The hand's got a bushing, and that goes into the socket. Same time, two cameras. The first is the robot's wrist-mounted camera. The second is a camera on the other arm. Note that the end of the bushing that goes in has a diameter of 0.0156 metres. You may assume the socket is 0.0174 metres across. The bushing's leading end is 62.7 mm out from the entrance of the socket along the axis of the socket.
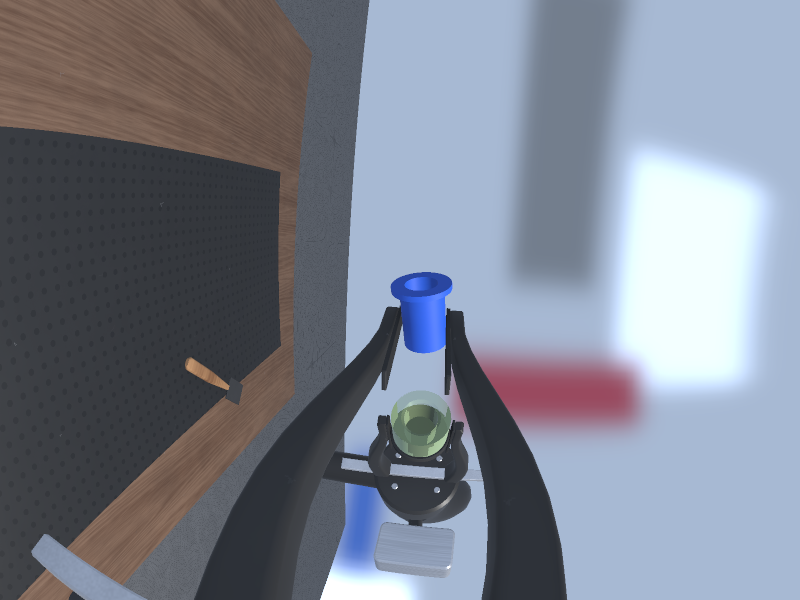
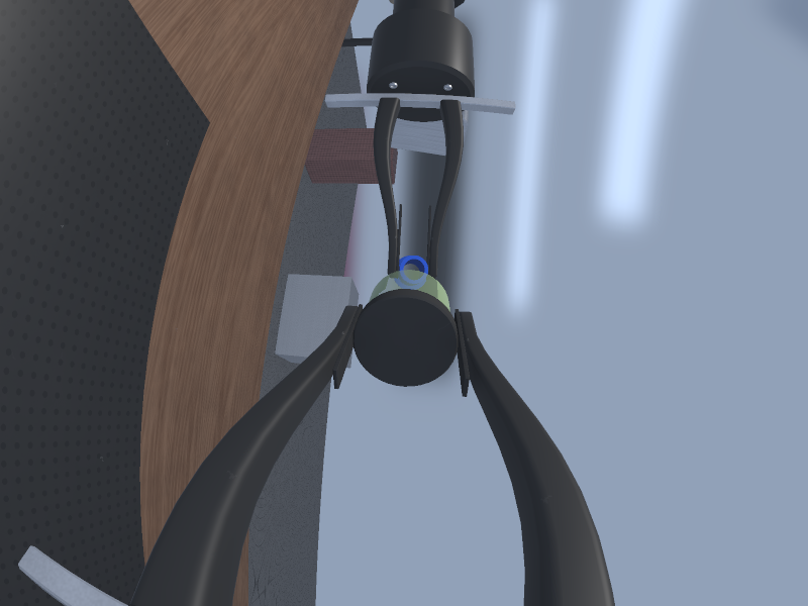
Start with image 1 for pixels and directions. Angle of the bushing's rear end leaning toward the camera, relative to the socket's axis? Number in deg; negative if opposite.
-25

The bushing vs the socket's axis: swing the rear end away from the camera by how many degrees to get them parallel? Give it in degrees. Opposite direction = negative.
-25

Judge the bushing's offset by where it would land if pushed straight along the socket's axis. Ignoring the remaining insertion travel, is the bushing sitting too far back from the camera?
Yes.
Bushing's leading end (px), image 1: (425, 341)
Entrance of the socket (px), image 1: (421, 417)
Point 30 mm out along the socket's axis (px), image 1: (422, 392)
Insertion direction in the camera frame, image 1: [0.03, 0.63, 0.77]
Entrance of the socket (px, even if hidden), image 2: (409, 307)
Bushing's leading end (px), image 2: (414, 269)
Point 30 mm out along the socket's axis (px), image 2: (412, 280)
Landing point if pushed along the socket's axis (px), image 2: (408, 321)
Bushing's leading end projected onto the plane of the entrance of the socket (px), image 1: (421, 407)
